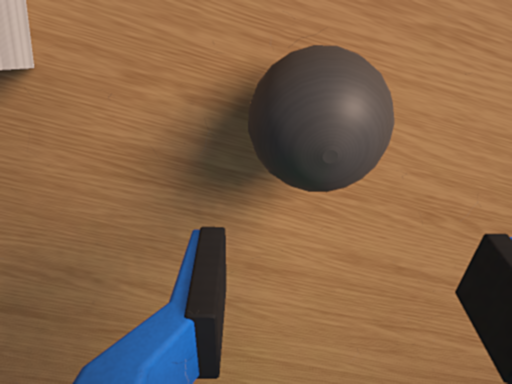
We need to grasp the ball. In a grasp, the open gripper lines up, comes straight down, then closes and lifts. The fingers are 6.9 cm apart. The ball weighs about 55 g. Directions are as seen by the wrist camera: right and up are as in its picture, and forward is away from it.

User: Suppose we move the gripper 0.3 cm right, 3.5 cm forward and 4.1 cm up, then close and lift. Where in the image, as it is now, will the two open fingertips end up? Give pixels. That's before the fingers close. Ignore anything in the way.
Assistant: (240, 132) and (423, 137)

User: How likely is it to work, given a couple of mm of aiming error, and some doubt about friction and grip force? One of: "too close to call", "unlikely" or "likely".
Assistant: too close to call
